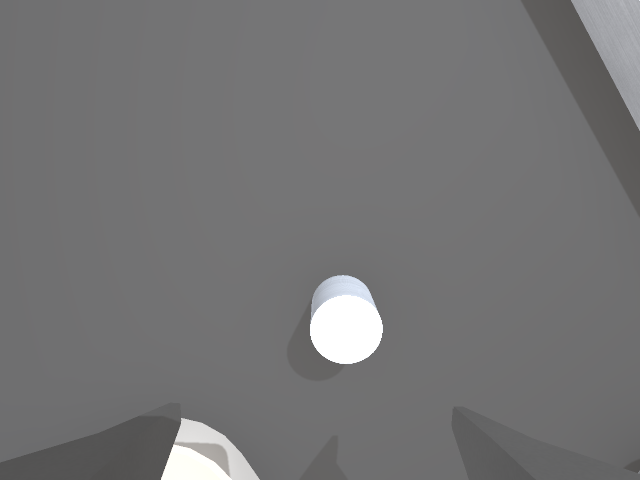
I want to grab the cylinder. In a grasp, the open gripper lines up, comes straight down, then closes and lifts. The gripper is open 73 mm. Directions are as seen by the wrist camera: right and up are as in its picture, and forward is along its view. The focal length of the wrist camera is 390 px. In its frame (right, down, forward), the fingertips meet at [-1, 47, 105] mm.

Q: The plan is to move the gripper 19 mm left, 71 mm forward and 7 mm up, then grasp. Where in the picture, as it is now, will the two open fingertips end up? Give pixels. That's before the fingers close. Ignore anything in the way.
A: [194, 328] and [356, 330]

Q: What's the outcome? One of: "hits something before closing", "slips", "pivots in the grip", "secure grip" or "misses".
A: hits something before closing

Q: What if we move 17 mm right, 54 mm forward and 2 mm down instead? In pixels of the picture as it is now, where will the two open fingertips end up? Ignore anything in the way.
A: [270, 357] and [449, 360]

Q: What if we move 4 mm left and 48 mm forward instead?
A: [213, 358] and [399, 360]

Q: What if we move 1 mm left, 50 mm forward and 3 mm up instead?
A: [224, 349] and [407, 351]
